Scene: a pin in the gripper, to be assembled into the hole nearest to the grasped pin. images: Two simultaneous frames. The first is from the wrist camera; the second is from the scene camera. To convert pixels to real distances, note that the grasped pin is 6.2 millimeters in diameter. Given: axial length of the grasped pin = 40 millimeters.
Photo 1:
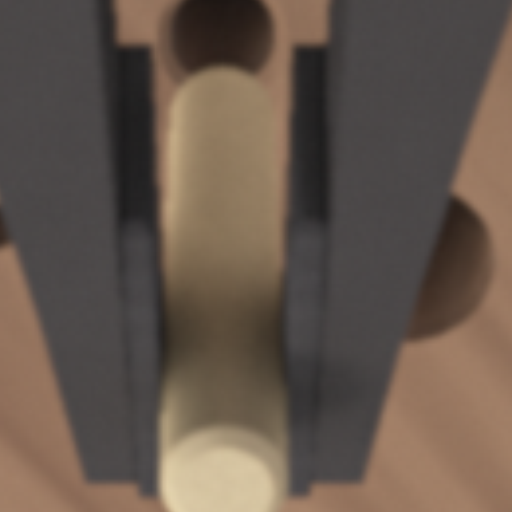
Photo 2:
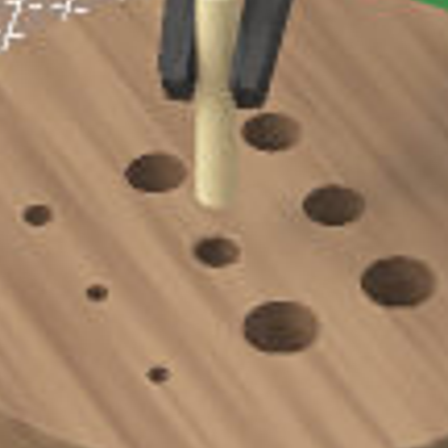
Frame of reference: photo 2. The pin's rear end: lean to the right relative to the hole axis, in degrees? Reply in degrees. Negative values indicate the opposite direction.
0
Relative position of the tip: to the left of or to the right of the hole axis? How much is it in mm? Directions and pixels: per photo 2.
0.0 mm
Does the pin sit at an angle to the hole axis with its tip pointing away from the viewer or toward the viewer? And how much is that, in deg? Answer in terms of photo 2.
0°
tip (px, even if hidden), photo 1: (222, 113)
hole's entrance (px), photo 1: (222, 39)
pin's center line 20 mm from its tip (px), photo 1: (223, 283)
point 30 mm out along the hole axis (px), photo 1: (223, 283)
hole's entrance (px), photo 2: (217, 248)
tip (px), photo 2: (217, 197)
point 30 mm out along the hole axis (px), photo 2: (218, 90)
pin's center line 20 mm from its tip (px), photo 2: (218, 90)
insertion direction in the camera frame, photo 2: [-0.09, 0.83, 0.54]
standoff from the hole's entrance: 10.0 mm
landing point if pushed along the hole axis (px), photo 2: (217, 248)
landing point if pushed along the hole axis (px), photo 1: (222, 40)
